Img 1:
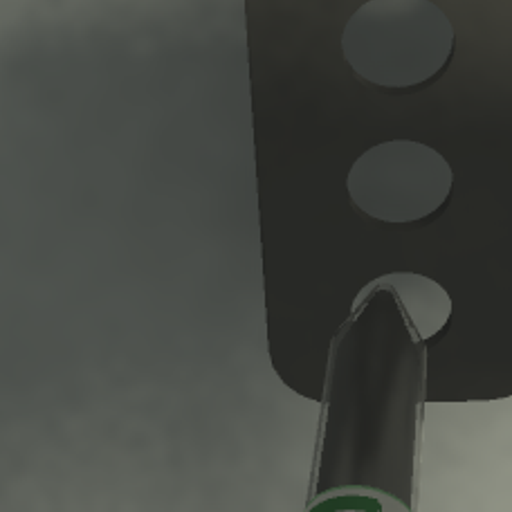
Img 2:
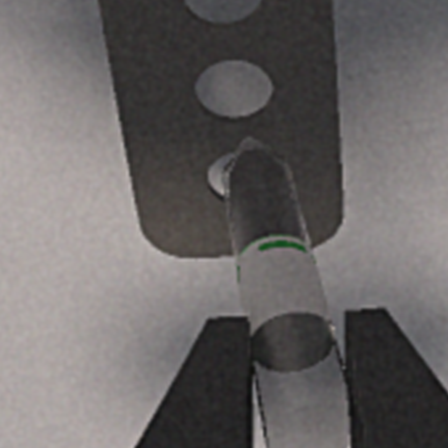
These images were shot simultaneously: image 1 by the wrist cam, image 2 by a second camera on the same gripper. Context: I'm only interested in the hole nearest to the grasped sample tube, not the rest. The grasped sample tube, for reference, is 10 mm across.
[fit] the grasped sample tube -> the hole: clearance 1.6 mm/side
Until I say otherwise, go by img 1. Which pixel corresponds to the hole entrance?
(400, 186)

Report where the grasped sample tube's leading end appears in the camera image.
(384, 292)

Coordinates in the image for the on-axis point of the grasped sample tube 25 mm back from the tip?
(364, 482)

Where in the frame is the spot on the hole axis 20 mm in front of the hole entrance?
(409, 290)

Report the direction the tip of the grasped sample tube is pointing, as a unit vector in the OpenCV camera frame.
[0.11, -0.45, 0.89]

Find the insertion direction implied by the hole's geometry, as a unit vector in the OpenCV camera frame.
[0.00, -0.38, 0.92]

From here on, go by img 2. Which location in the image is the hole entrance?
(233, 92)

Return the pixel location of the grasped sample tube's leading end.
(249, 144)

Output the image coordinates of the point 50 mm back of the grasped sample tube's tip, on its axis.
(299, 376)

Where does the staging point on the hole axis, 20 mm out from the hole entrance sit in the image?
(233, 166)

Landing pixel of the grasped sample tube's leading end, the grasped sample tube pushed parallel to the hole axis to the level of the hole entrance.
(248, 81)

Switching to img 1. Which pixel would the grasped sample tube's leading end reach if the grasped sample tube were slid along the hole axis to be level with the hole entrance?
(379, 201)

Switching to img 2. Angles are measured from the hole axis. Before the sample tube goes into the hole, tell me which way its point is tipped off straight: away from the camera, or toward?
Away

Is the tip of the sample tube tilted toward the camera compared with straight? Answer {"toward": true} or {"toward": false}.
{"toward": false}

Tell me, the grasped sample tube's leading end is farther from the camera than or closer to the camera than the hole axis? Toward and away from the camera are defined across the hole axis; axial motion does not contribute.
closer

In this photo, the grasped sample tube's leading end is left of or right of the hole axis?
right
